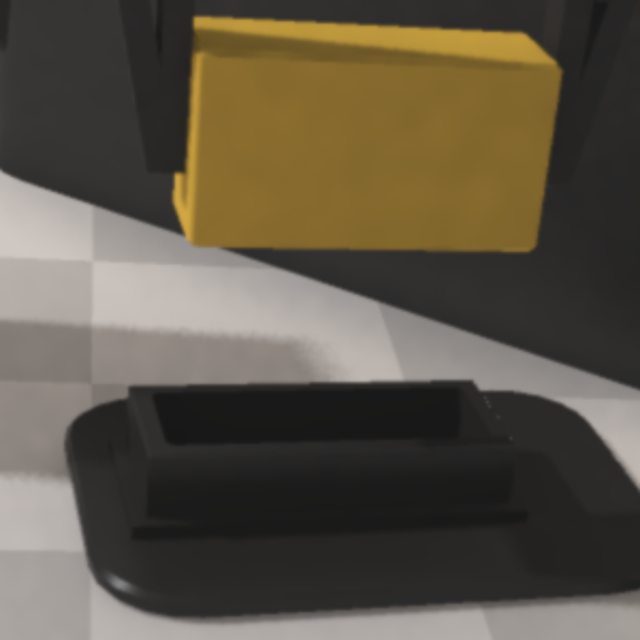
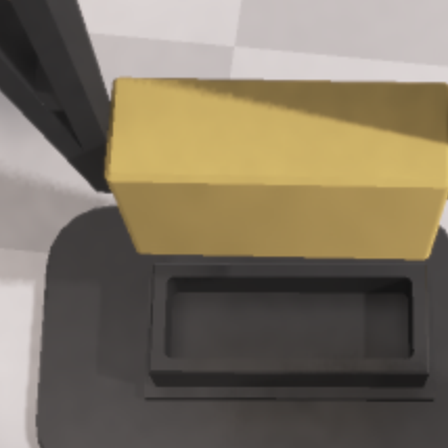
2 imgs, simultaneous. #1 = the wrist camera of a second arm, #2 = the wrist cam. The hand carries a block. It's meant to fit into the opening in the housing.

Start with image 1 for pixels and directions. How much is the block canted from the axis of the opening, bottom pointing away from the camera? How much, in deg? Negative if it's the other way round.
0
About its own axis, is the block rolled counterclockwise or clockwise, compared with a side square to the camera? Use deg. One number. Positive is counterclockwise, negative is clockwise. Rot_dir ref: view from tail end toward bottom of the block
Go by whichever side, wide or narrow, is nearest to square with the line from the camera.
14
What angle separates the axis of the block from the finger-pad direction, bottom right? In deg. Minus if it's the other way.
0
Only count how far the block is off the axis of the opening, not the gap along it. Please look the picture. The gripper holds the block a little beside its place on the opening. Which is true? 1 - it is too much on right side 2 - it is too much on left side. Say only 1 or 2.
1
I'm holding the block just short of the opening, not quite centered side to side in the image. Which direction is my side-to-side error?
Rightward.
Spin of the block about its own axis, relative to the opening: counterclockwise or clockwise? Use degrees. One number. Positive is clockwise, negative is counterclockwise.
1
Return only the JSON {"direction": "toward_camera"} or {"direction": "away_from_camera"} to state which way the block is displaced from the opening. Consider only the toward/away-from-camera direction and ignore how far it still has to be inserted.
{"direction": "toward_camera"}
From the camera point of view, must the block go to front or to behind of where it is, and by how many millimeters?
To behind, 5.5 mm
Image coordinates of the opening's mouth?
(322, 414)
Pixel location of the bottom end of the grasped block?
(354, 229)
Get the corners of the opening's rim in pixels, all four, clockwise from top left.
(150, 392), (461, 386), (493, 436), (166, 445)
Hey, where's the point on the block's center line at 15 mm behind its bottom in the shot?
(366, 107)
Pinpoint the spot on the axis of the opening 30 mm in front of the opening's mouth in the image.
(342, 195)
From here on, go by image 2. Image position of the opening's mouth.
(288, 317)
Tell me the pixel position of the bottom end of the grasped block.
(283, 213)
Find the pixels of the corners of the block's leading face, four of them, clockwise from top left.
(146, 170), (423, 175), (423, 256), (141, 250)
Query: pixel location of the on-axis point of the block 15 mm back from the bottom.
(281, 160)
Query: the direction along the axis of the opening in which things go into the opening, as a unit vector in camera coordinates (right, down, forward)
[0.02, 0.21, 0.98]
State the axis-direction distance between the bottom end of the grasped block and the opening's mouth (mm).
27.8
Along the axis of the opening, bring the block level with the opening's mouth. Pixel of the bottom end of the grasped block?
(286, 285)
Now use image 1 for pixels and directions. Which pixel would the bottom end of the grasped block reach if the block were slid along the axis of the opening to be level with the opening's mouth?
(335, 435)
